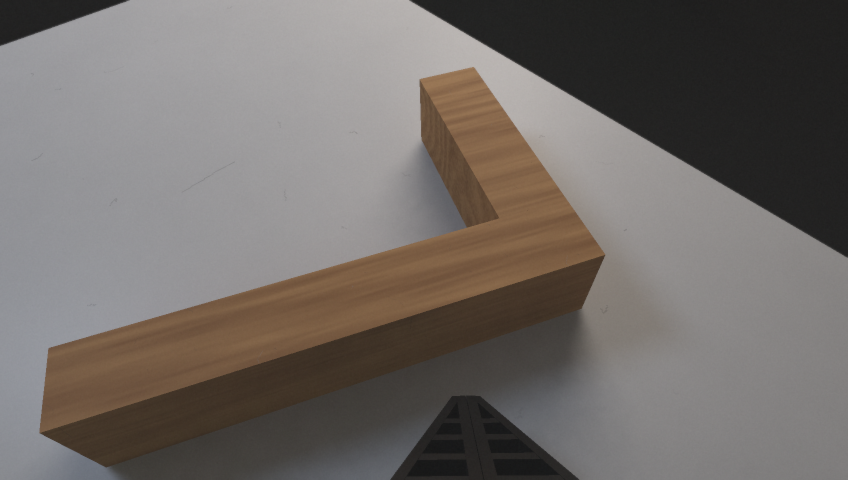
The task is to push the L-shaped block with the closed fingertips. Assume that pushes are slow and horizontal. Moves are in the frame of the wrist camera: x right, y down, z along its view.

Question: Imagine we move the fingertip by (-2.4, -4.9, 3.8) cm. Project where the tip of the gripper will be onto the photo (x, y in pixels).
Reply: (392, 250)

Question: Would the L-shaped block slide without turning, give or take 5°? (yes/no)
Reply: yes

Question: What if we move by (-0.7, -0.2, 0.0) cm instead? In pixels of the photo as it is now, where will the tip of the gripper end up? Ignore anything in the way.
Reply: (444, 408)

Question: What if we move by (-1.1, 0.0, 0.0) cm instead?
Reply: (429, 415)
